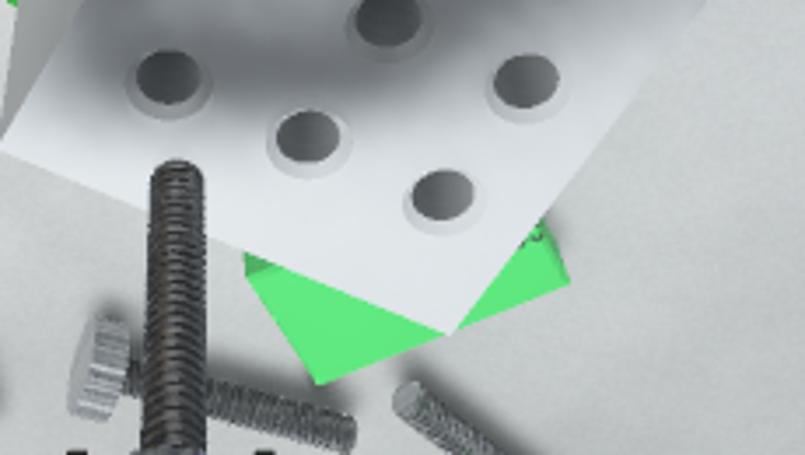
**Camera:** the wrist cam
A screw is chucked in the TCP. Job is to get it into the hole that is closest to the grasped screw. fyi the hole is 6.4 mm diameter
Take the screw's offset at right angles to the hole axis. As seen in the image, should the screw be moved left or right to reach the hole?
Left

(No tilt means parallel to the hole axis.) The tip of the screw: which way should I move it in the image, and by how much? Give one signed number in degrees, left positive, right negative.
2°

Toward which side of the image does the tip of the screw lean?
Right
